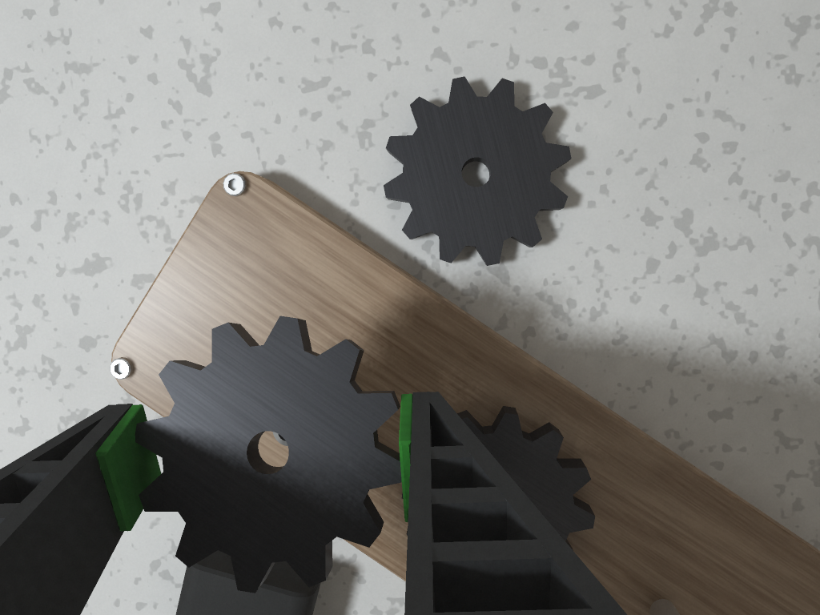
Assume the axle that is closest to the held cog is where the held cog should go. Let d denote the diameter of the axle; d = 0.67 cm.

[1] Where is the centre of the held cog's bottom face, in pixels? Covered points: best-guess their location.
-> x=278, y=446
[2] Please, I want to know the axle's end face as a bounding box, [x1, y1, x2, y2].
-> [277, 422, 296, 441]
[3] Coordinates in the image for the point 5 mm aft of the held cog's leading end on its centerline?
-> x=271, y=450
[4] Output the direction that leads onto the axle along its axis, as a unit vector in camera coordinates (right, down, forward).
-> [0.07, -0.09, 0.99]
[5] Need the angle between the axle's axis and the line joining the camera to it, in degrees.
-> 21.8
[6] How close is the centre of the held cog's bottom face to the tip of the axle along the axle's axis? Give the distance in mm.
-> 4.1 mm
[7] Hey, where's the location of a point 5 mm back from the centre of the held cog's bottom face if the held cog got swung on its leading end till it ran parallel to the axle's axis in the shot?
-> x=270, y=454
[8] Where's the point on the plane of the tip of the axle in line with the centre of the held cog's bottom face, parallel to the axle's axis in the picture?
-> x=283, y=440
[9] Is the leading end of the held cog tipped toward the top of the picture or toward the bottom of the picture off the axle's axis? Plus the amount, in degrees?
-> 9.1 degrees down
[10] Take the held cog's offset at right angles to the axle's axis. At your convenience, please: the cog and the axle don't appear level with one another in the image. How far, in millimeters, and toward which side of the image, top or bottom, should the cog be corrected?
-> Toward the top, 1.7 mm
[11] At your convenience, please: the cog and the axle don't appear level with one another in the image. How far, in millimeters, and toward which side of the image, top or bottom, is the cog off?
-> Toward the bottom, 1.7 mm
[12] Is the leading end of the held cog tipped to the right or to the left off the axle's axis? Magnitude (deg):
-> 1.5 degrees left
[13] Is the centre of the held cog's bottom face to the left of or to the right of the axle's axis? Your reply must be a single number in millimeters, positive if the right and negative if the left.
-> -0.7
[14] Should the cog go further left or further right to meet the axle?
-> right
